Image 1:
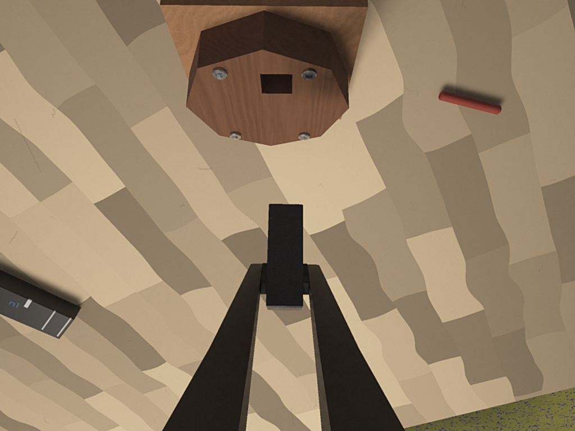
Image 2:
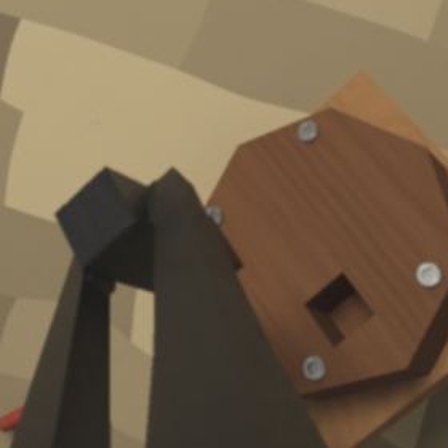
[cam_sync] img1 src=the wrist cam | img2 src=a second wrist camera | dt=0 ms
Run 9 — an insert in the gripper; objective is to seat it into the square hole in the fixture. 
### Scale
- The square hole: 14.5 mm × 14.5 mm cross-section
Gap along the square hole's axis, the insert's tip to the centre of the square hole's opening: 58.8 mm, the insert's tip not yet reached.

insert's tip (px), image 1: x=285, y=209
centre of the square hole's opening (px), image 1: x=276, y=84
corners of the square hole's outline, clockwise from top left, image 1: x=259, y=73, x=292, y=74, x=292, y=93, x=261, y=93
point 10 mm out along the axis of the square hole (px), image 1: x=276, y=102
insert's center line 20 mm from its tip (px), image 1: x=285, y=254
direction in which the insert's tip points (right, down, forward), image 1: [0.01, -0.95, 0.31]
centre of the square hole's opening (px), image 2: x=338, y=309
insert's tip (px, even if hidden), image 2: x=205, y=261
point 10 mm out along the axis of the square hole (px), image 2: x=324, y=303
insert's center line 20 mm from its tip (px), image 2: x=157, y=242
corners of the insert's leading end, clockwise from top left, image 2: x=171, y=257, x=213, y=220, x=242, y=266, x=198, y=303
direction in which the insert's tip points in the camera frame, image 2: [0.56, 0.34, 0.76]
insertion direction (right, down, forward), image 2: [0.56, 0.34, 0.76]
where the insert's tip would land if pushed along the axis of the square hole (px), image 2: x=311, y=302
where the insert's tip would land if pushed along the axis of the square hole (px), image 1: x=287, y=92

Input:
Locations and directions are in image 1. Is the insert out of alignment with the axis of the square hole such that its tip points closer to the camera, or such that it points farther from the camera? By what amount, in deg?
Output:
0.0°

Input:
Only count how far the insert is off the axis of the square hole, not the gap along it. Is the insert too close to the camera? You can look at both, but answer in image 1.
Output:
No.

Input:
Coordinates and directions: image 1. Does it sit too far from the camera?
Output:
Yes.

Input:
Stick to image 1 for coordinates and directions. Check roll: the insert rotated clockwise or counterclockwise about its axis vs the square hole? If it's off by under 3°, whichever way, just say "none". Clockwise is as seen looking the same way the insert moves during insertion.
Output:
none

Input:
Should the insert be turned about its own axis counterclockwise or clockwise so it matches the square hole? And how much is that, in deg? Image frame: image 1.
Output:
0.9° counterclockwise

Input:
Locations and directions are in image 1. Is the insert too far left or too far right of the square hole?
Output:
right

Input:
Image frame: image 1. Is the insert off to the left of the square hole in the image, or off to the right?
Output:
It's off to the right.
